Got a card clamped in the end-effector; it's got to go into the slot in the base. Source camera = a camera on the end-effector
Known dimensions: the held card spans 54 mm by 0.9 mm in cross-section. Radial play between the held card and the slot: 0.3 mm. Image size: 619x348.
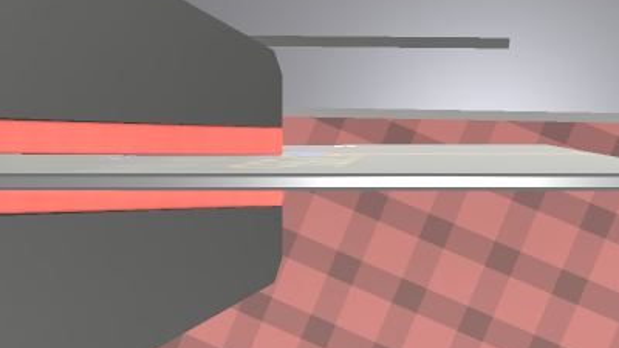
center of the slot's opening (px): (315, 41)
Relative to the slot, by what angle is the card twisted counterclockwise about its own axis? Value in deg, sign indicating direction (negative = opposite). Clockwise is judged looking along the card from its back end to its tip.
1
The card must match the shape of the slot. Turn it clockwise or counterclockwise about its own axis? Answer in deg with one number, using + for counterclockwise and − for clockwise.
-1
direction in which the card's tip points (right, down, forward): [0.11, -0.03, 0.99]
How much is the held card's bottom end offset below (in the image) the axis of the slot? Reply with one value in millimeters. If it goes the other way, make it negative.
16
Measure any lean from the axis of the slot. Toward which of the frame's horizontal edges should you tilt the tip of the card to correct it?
Toward the bottom edge
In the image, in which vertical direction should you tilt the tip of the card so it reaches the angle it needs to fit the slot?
Down
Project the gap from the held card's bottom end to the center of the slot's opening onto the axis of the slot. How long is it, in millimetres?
Unclear when looking along the axis: about 12 to 31 mm. A side view would settle it.
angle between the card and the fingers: 42°
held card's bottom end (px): (315, 148)
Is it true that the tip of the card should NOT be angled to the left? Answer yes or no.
yes
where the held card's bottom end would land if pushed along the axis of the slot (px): (343, 151)
